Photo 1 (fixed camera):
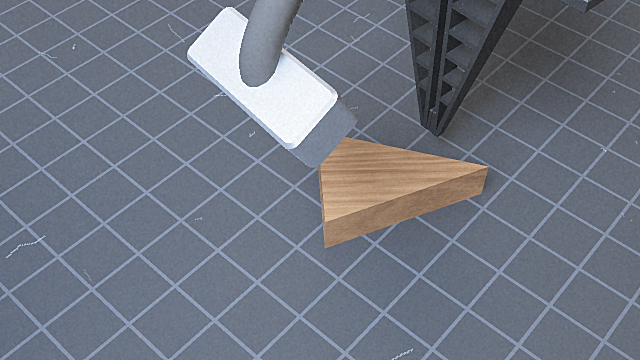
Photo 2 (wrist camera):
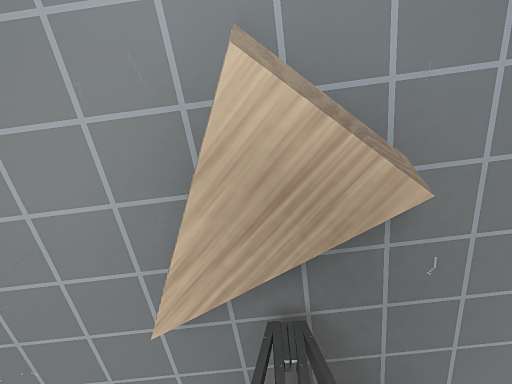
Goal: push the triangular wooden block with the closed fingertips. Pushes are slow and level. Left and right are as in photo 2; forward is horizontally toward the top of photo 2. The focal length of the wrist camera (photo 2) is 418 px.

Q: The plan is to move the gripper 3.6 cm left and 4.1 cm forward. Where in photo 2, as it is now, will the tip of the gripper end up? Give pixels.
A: [164, 225]

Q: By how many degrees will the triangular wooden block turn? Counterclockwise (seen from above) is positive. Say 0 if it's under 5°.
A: -38

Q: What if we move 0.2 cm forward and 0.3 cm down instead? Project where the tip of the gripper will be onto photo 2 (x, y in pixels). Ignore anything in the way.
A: [286, 314]
